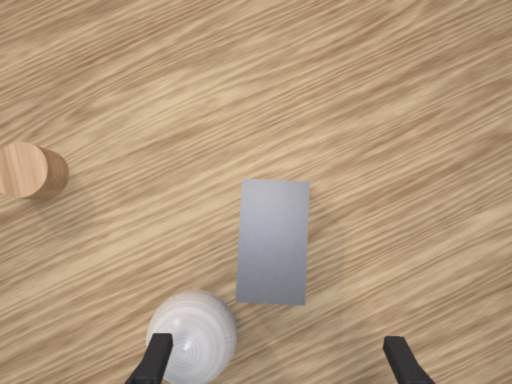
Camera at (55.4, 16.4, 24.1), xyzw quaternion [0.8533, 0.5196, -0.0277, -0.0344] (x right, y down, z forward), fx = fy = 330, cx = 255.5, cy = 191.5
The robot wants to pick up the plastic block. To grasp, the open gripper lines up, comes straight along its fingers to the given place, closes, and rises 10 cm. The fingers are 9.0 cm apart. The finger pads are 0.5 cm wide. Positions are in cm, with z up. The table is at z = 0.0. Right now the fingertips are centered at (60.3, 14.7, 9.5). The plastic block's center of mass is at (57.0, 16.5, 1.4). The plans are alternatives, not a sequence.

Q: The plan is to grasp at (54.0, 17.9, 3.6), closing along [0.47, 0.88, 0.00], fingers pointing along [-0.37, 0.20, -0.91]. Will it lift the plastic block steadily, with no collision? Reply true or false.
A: false

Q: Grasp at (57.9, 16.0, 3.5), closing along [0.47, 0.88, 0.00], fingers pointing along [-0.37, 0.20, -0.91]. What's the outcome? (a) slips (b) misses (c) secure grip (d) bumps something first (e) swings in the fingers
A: b

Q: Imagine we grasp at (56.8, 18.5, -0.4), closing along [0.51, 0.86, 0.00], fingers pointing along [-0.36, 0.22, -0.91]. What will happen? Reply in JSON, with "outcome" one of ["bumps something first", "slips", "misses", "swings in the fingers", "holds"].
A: {"outcome": "bumps something first"}
